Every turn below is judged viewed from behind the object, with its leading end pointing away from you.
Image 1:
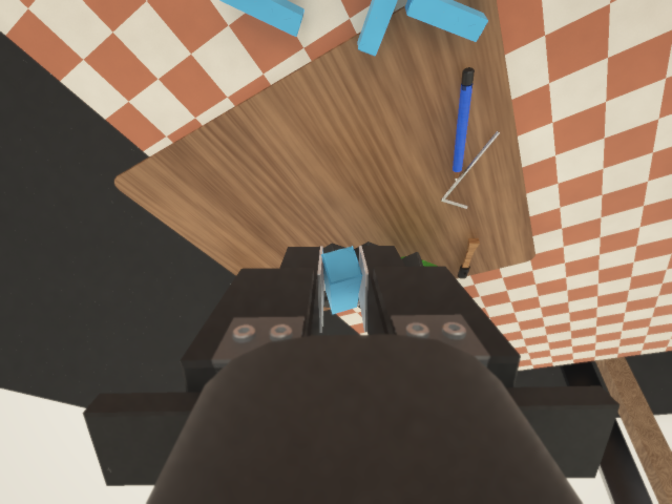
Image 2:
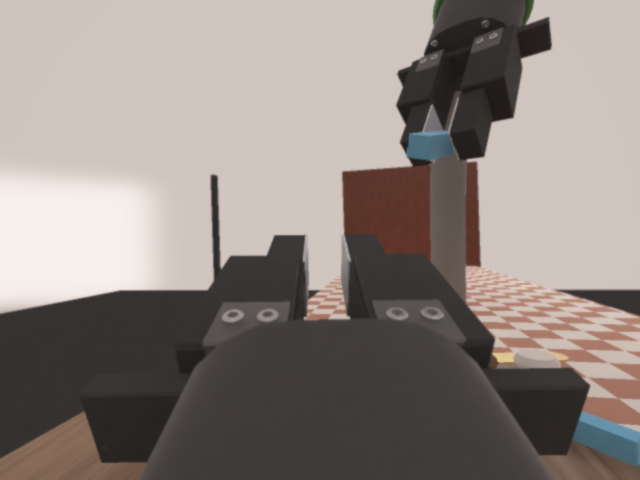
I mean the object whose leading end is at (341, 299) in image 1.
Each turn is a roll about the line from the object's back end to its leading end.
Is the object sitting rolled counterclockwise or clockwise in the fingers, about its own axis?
Counterclockwise
